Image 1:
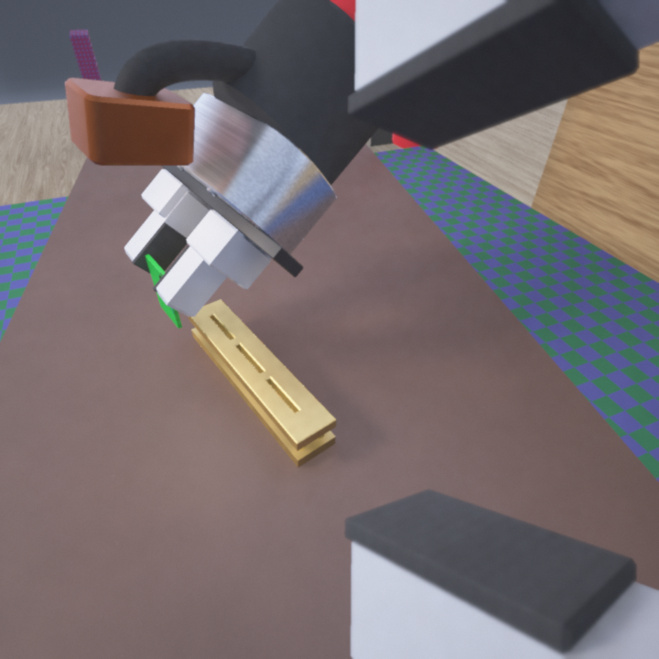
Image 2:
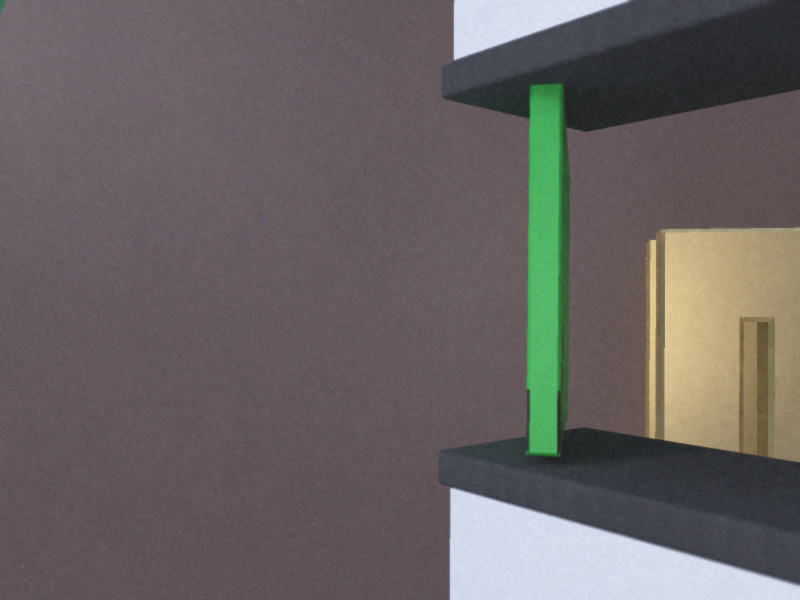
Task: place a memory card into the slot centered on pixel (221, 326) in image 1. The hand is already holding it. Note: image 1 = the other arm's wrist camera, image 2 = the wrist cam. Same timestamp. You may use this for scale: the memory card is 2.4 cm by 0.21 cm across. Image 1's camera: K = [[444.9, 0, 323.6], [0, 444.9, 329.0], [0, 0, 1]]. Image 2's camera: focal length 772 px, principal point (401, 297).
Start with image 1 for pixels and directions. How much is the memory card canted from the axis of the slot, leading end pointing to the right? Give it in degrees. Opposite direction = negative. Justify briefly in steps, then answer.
Leading end at (171, 316)
30 mm back along its center line: (156, 268)
If it were straight, that would be at (158, 268)
The difference has a component of 1.1 px to the left
At about 2.18 px/mm, that's 1.1 / 2.18 = 0.5 mm
Its tail end leans asin(0.5 / 30) = 1° that way, so its leading end points to the right
Final answer: 1
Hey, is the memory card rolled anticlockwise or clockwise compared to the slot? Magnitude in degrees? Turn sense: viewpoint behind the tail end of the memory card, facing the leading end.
0°
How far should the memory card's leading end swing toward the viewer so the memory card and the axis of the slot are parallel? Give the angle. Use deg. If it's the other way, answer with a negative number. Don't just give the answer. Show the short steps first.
Leading end at (171, 316)
30 mm back along its center line: (156, 268)
If it were straight, that would be at (158, 268)
The difference has a component of 0.8 px away from the viewer
At about 1.09 px/mm, that's 0.8 / 1.09 = 0.7 mm
Its tail end leans asin(0.7 / 30) = 1° that way, so its leading end points toward the viewer
Final answer: -1
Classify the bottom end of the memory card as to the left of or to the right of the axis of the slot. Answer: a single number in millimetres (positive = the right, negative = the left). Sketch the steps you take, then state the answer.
Leading end at (171, 316), slot at (221, 326)
Gap along the axis ≈ 6.9 mm
Pushed straight in, it lands at (174, 326)
Its miss has a component of 46.4 px to the left
Scale that way ≈ 1.92 px/mm
Offset = 46.4 / 1.92 = 24.2 mm
Final answer: -24.2
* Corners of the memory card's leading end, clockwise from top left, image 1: (160, 306), (164, 305), (182, 327), (178, 329)
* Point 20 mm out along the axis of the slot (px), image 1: (216, 296)
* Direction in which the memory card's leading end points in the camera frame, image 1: [0.01, 0.76, 0.64]
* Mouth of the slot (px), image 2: (756, 436)
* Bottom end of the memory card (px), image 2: (559, 294)
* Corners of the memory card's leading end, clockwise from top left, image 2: (549, 180), (570, 179), (568, 410), (547, 409)
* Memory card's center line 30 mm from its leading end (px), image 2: (546, 269)
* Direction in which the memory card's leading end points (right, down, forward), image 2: [0.23, 0.05, 0.97]
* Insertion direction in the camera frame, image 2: [0.22, 0.02, 0.98]
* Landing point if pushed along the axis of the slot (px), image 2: (560, 295)
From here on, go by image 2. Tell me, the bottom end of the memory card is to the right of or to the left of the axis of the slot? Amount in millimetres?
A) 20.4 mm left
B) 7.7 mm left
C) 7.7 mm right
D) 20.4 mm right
A
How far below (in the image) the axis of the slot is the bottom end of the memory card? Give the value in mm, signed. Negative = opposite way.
-15.1
